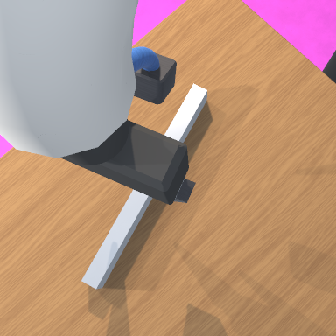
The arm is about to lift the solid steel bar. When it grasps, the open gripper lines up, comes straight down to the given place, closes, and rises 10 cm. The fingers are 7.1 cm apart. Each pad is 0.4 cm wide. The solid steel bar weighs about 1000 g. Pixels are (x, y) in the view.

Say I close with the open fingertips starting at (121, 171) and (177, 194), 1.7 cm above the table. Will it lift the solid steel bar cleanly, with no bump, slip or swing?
Yes.
